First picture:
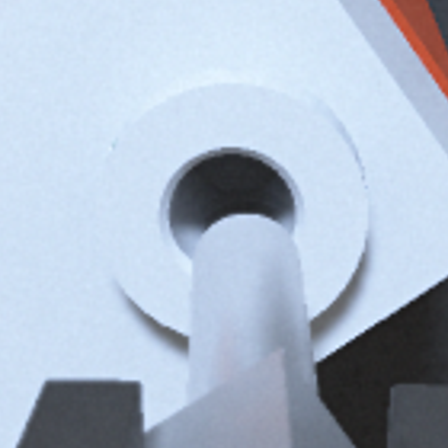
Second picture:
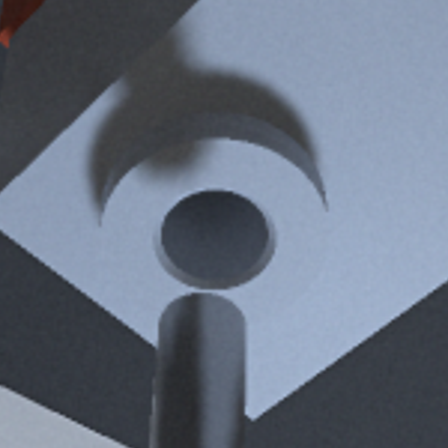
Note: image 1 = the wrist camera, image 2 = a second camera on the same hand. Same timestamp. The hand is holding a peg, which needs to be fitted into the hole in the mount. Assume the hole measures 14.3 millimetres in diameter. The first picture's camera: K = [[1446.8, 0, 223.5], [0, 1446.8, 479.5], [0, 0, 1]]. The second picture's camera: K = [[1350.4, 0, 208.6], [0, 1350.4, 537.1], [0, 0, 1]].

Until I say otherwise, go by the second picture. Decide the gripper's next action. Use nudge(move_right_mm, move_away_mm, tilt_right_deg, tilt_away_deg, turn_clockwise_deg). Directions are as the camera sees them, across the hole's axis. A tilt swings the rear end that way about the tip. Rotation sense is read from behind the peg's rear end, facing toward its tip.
nudge(1.7, -1.3, 2, 0, 0)
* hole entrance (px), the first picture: (232, 219)
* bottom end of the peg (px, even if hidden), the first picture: (246, 262)
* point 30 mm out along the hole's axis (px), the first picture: (222, 331)
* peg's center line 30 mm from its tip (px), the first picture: (253, 396)
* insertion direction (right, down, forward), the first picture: [0.03, -0.50, 0.86]
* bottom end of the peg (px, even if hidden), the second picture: (202, 322)
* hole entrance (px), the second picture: (214, 240)
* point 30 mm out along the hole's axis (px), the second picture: (218, 392)
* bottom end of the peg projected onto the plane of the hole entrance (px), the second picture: (201, 248)
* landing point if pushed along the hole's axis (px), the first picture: (248, 210)
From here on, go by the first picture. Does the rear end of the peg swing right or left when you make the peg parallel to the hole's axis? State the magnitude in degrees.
left, 2 degrees
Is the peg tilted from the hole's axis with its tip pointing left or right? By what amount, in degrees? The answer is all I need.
left, 2 degrees
